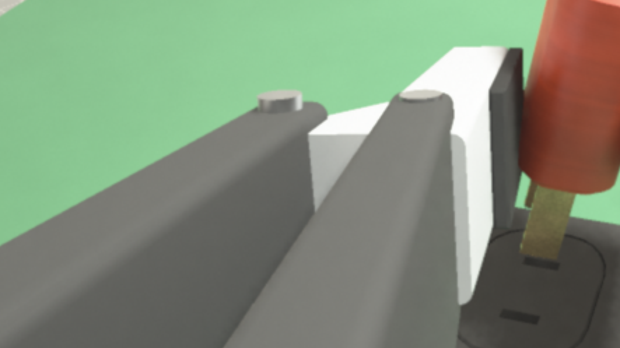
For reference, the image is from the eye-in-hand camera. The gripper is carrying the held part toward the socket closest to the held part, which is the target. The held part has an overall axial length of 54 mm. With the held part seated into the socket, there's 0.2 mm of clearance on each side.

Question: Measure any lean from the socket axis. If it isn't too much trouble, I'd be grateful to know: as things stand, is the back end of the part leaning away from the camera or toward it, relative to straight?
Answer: Away
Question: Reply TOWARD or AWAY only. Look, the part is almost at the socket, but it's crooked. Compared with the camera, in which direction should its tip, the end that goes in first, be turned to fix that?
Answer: AWAY
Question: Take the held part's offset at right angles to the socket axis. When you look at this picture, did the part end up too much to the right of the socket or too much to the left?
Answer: right
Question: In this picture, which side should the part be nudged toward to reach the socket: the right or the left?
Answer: It should be nudged toward the left.
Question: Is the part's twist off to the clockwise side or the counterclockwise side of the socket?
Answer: counterclockwise
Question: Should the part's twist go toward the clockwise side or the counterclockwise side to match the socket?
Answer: clockwise
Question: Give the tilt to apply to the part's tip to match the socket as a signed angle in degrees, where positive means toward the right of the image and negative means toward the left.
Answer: +14.7°
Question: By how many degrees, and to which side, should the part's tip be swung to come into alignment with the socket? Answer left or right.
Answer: 14.7 degrees, right
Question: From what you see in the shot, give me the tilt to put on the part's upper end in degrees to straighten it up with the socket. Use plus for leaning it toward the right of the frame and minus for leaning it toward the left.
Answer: -14.7°
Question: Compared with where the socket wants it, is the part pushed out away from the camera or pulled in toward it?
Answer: Pushed out
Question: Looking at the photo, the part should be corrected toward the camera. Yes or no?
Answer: Yes
